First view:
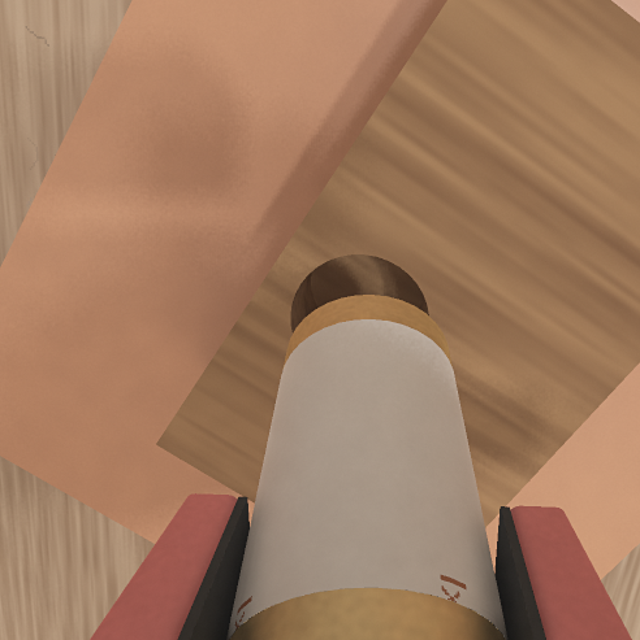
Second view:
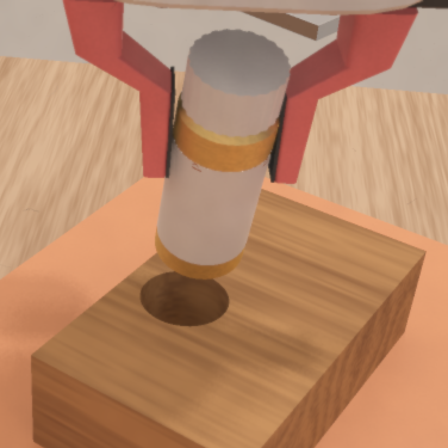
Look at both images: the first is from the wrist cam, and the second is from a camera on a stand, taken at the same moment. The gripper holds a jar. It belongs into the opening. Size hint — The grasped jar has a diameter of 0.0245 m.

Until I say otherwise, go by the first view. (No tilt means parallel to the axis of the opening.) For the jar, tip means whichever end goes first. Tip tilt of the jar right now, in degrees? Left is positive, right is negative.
+5°

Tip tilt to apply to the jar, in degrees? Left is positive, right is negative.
-5°

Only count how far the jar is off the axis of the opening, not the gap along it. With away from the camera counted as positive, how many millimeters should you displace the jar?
1.4 mm

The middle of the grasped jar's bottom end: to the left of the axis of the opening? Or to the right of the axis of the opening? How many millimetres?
2.3 mm right

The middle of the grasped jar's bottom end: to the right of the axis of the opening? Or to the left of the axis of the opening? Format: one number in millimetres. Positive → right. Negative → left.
+2.3

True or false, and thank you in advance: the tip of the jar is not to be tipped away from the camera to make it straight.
False

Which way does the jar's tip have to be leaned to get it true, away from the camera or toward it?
Away

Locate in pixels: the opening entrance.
(359, 321)

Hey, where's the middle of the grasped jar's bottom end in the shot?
(368, 354)

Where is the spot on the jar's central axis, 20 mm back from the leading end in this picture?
(367, 459)

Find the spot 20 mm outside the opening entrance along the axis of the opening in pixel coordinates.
(349, 371)

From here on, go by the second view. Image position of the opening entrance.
(184, 297)

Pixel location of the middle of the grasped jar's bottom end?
(198, 248)

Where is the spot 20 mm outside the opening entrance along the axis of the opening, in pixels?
(189, 239)

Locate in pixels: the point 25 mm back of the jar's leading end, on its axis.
(212, 185)

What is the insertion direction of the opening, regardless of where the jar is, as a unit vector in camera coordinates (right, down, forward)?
[-0.03, 0.79, 0.61]

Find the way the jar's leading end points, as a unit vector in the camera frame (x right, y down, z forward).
[-0.08, 0.61, 0.78]

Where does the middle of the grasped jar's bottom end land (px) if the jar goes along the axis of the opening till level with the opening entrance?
(193, 295)

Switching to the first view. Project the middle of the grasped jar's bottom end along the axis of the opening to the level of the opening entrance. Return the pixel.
(373, 316)

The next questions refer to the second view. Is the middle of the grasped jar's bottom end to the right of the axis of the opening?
yes

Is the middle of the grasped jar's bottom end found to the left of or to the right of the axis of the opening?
right
